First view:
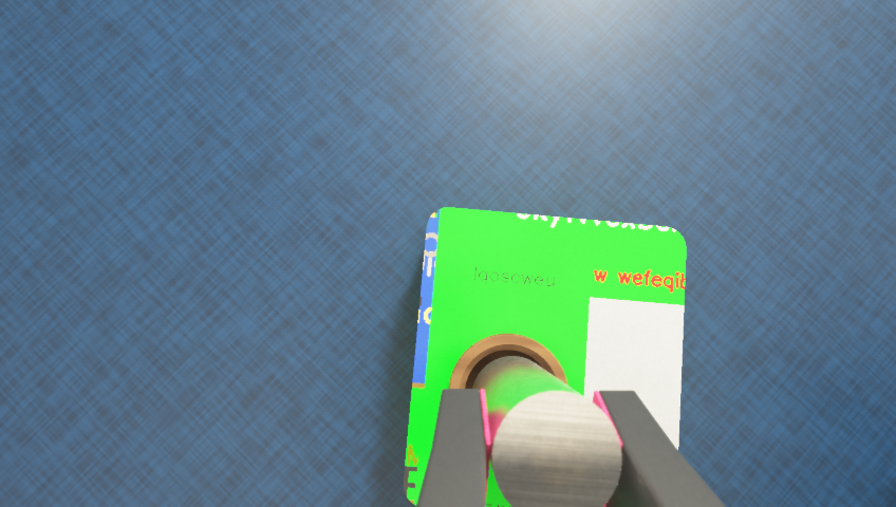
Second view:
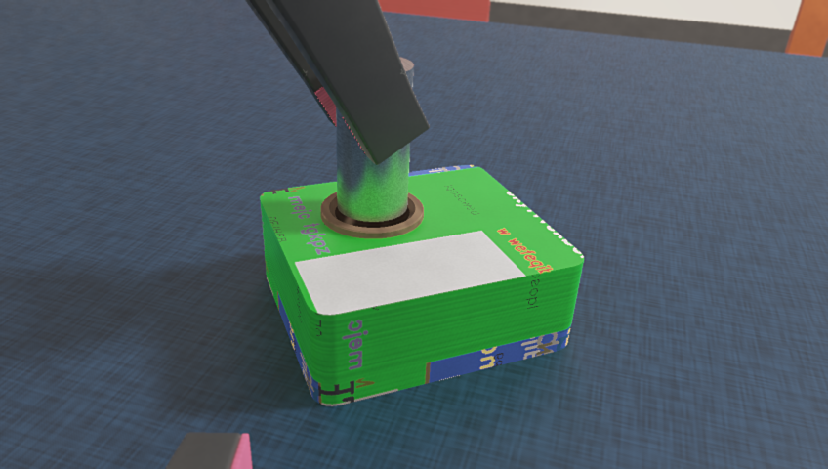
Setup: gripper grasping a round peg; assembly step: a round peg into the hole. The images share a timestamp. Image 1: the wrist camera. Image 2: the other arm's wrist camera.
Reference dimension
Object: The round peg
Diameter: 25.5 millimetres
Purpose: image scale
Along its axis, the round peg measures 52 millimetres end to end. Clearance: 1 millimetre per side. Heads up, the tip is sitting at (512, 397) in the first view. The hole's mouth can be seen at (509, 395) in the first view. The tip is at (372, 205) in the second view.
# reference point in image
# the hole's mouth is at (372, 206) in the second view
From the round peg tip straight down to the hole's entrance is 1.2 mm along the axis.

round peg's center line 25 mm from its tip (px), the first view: (529, 420)
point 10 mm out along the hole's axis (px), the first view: (514, 403)
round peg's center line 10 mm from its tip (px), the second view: (372, 180)
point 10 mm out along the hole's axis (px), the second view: (372, 182)
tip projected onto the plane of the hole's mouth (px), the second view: (372, 208)
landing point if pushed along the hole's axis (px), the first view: (511, 396)
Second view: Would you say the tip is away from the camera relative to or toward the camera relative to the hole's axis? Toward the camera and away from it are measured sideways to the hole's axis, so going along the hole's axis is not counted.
toward
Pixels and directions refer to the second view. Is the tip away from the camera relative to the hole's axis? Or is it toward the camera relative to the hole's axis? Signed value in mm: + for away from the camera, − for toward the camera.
-1.0
